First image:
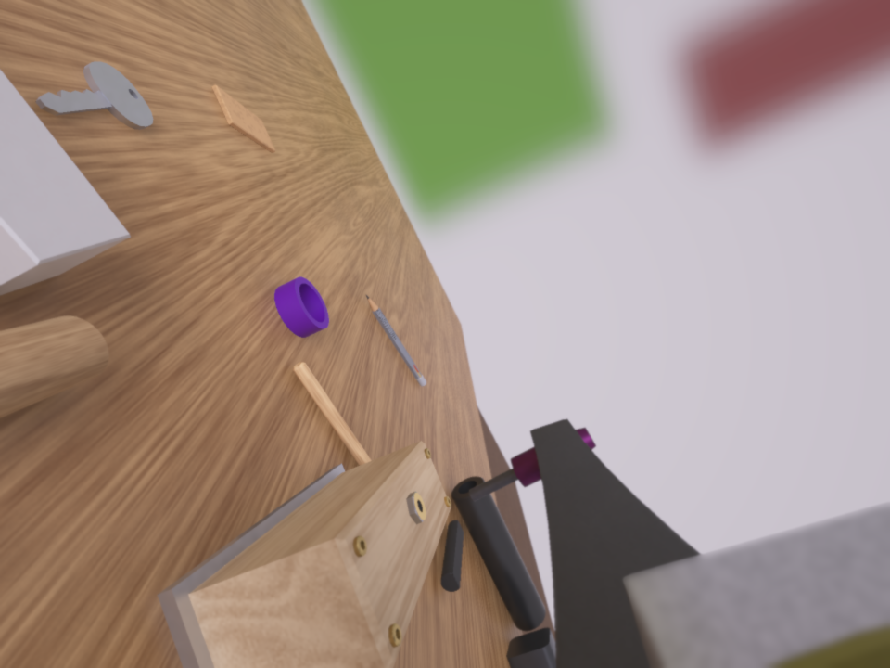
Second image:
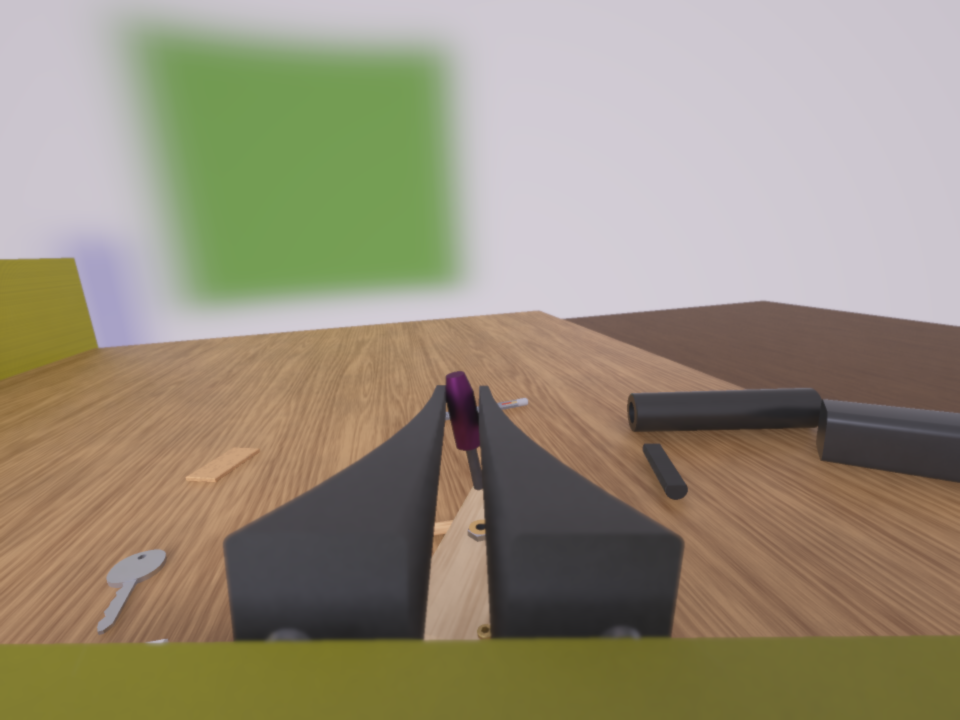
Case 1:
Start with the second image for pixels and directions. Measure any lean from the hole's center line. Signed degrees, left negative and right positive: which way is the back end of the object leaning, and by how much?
-8°
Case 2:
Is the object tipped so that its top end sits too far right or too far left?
left
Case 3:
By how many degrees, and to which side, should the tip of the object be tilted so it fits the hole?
8° to the left
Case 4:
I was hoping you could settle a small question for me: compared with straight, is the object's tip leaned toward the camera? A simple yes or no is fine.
No
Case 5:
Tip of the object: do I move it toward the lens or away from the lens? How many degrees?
Toward the lens, 2°
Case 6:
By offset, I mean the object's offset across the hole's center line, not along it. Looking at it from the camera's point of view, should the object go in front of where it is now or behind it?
behind
